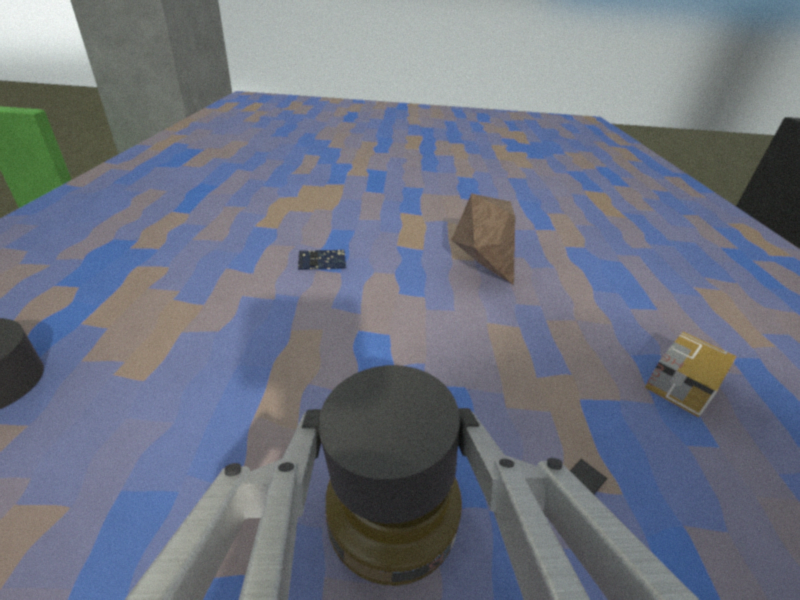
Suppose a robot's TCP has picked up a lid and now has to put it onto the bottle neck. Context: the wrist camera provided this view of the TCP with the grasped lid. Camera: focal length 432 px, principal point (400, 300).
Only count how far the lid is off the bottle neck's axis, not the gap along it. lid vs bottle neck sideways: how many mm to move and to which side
2 mm, right
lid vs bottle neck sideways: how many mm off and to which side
2 mm, left
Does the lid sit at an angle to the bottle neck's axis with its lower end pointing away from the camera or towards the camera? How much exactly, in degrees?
away, 0.7 degrees
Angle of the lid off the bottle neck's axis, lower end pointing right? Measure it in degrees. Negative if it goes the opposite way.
5.6
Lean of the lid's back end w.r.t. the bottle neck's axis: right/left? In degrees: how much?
left, 5.6 degrees
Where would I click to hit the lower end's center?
(392, 459)
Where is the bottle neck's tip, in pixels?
(396, 473)
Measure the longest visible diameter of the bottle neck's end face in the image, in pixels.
109 px
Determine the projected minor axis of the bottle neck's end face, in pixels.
98 px
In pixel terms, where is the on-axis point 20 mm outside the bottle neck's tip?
(398, 445)
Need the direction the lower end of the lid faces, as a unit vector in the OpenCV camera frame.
[0.04, 0.81, 0.58]
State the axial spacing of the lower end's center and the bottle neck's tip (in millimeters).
10 mm
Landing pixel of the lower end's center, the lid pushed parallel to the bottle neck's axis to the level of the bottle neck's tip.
(391, 473)
